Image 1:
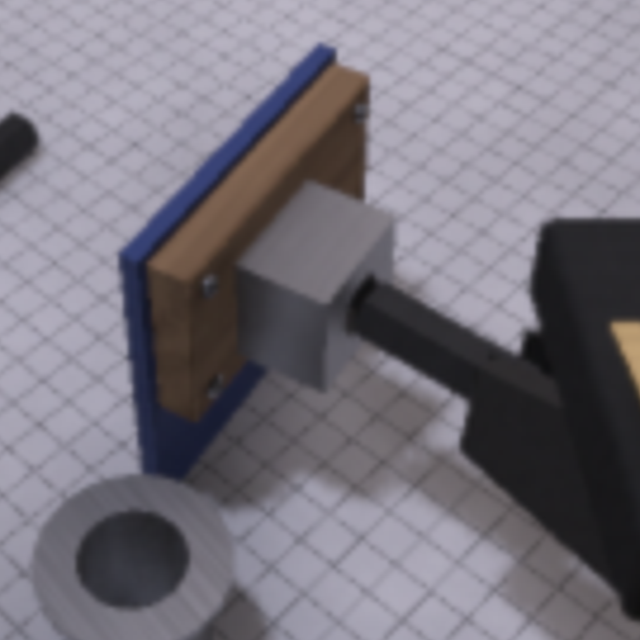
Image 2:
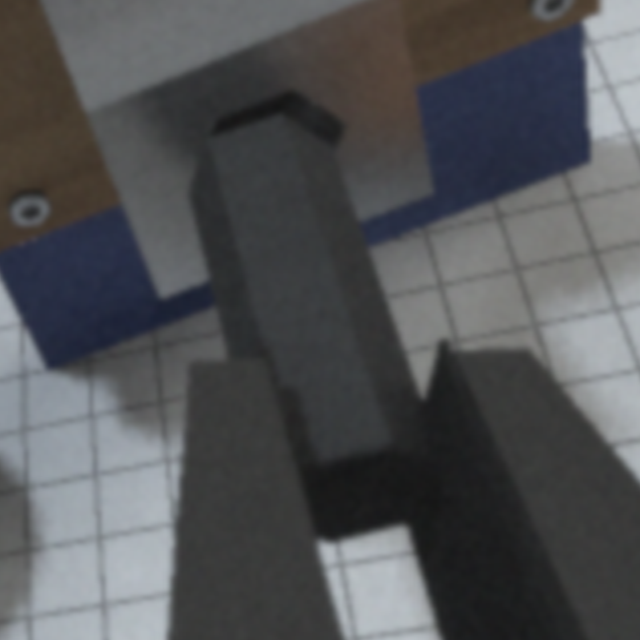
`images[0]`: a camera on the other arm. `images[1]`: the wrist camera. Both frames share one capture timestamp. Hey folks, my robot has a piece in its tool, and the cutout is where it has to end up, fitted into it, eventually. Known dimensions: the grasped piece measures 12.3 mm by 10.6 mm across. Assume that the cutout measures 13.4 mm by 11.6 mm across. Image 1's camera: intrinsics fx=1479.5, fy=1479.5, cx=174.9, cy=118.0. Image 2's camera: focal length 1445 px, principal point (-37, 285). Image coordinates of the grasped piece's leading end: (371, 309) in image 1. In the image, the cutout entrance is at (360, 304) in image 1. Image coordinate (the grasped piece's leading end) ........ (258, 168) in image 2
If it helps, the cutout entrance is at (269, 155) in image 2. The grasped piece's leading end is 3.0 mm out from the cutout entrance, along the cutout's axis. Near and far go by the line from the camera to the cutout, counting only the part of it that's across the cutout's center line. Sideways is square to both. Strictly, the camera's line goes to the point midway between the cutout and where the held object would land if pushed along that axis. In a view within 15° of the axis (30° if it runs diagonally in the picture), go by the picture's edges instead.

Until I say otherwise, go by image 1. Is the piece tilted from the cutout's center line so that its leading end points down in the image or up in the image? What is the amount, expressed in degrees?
up, 6 degrees
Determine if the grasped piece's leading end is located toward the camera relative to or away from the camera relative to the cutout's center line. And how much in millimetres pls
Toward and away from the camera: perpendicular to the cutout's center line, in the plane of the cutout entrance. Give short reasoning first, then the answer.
Image 1: leading end at (371, 309), cutout at (360, 304)
Image 2: leading end at (258, 168), cutout at (269, 155)
Let g be the gap along the axis, d the offset away from image 1's camera, and s the offset downward in image 1
s ≈ -0.1 mm
In image 1 it looks 2.1 mm out along the axis: 0.95 g + 0.31 d = 2.1
In image 2 it looks -1.3 mm across the axis (right is positive): 0.52 d - 0.85 s = -1.3
Solving: g = 3.1 mm, d = -2.7 mm
=> toward, 2.7 mm
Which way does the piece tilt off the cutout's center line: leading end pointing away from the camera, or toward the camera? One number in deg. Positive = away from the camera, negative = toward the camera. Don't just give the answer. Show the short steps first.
If it were straight, the piece would be seen about 73° from end-on
It's seen about 69° from end-on
Its tail end leans 73 - 69 = 4° toward the camera, so its leading end points away from the camera
=> +4
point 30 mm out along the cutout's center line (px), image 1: (512, 370)
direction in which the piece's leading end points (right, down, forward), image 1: [-0.75, -0.41, 0.51]
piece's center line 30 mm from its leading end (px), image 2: (348, 465)
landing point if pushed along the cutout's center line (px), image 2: (246, 145)
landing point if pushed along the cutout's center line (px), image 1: (357, 302)
